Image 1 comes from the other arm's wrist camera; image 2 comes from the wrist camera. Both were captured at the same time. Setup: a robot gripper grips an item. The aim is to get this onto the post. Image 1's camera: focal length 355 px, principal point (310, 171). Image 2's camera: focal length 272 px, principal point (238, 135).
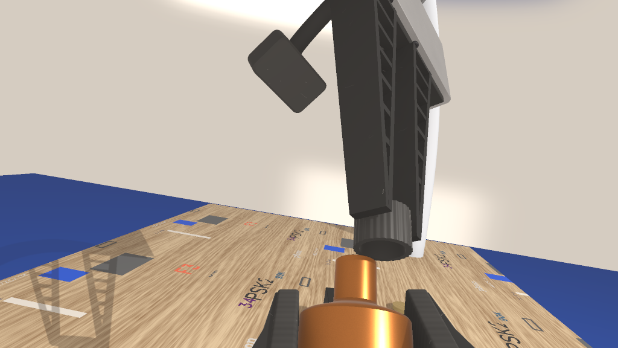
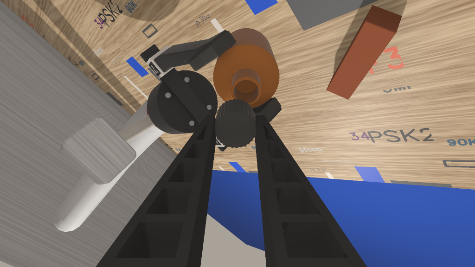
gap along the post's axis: 0 mm
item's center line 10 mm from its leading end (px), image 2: (235, 125)
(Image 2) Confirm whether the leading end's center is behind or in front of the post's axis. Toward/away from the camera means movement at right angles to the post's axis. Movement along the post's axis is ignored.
behind
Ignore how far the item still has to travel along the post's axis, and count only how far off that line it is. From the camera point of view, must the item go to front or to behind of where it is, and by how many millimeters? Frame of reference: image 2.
To front, 15 mm
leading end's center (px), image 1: (382, 250)
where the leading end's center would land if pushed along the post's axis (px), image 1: (382, 251)
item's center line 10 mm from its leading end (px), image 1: (382, 226)
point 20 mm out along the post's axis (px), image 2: (246, 106)
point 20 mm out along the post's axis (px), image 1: (356, 218)
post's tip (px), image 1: (355, 261)
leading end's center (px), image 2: (235, 116)
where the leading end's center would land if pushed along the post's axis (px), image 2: (235, 116)
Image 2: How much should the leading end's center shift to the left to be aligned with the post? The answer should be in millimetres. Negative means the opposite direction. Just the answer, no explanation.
-5
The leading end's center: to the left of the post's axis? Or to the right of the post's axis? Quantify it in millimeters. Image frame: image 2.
5 mm left
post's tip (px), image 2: (246, 91)
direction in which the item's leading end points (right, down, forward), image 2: [0.00, -0.51, 0.86]
